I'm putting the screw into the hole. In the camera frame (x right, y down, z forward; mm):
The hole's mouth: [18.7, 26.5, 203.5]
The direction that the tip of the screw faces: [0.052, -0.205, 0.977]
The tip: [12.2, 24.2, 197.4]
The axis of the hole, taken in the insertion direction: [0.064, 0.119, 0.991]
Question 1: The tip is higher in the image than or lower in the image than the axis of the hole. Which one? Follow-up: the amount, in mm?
Higher, 1.6 mm
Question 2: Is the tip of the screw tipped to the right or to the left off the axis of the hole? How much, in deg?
0 degrees
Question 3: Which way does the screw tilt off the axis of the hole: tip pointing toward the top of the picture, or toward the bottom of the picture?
Up
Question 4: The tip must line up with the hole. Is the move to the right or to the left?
Right
